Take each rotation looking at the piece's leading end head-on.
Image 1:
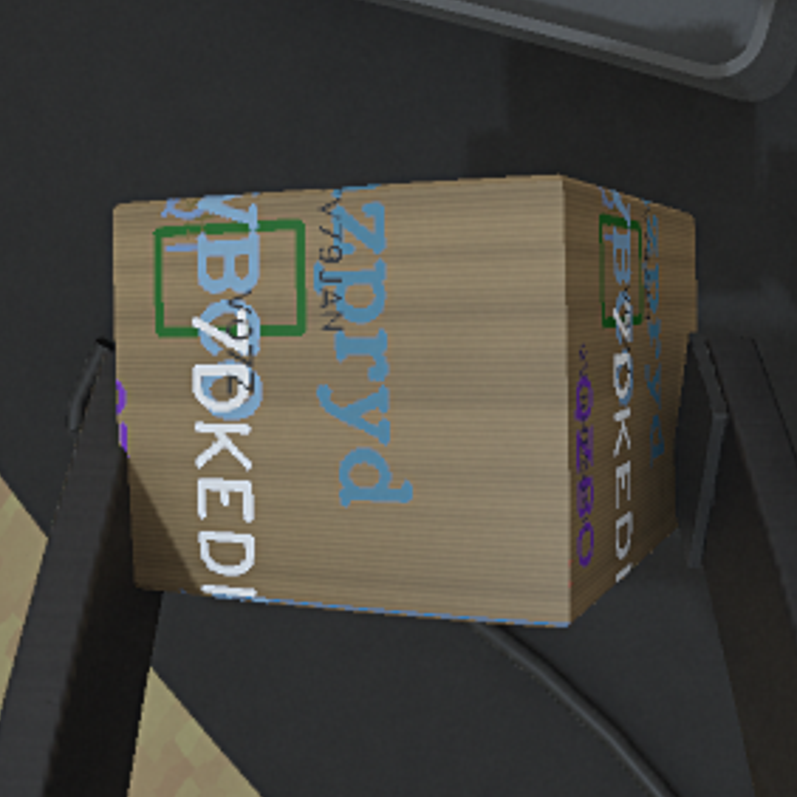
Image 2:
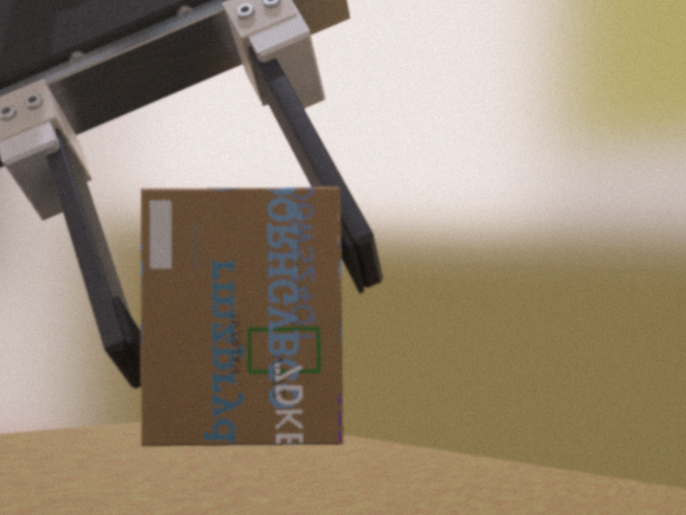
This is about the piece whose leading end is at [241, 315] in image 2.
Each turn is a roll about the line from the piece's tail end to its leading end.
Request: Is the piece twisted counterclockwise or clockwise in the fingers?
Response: Clockwise
